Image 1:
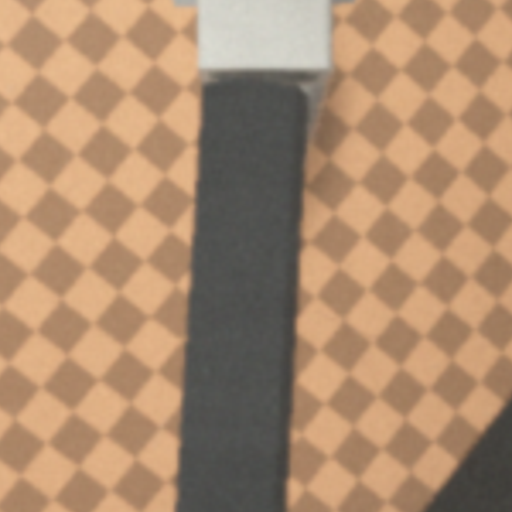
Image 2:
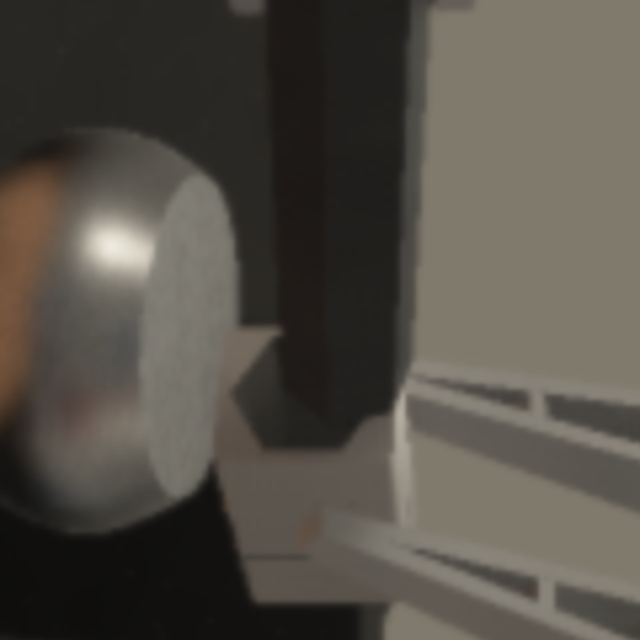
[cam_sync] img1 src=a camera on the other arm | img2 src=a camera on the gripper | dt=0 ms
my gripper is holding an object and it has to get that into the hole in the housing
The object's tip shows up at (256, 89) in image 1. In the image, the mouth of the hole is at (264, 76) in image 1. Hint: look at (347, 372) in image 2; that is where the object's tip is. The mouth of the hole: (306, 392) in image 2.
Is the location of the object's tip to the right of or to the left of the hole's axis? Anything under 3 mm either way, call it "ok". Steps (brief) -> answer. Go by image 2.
Tip at (347, 372), hole at (306, 392)
Gap along the axis ≈ 2.2 mm
Pushed straight in, it lands at (349, 383)
Its miss has a component of 43.1 px to the right
Scale that way ≈ 9.18 px/mm
Offset = 43.1 / 9.18 = 4.7 mm
Final answer: right

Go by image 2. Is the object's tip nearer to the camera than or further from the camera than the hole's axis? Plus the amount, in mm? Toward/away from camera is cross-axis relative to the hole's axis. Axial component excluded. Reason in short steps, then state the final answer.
Image 2: tip at (347, 372), hole at (306, 392)
Image 1: tip at (256, 89), hole at (264, 76)
Let g be the gap along the axis, d the offset away from image 2's camera, and s the offset to the right in image 2
s ≈ 4.7 mm
In image 2 it looks 1.2 mm out along the axis: 0.53 g + 0.85 d - 0.02 s = 1.2
In image 1 it looks 1.6 mm out along the axis: 0.99 g + 0.02 d - 0.11 s = 1.6
Solving: g = 2.1 mm, d = 0.2 mm
Final answer: further, 0.2 mm

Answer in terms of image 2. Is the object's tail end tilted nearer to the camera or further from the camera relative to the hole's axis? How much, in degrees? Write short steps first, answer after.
If it were straight, the object would be seen about 33° from end-on
It's seen about 36° from end-on
Its tail end leans 36 - 33 = 3° further from the camera, so its tip points nearer to the camera
Final answer: further, 3°

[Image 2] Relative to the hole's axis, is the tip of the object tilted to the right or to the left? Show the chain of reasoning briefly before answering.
Tip at (347, 372)
50 mm back along its center line: (349, 39)
If it were straight, that would be at (301, 64)
The difference has a component of 52.0 px to the right
At about 11.51 px/mm, that's 52.0 / 11.51 = 4.5 mm
Its tail end leans asin(4.5 / 50) = 5° that way, so its tip points to the left
Final answer: left

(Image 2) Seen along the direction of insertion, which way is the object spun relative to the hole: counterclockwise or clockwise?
It's spun counterclockwise.

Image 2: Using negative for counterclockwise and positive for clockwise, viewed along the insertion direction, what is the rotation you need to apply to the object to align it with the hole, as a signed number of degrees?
+16°
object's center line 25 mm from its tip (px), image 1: (245, 280)
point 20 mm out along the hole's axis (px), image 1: (264, 225)
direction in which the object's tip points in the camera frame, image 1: [0.05, -0.99, 0.12]
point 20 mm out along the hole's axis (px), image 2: (287, 287)
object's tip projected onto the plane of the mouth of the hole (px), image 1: (256, 72)
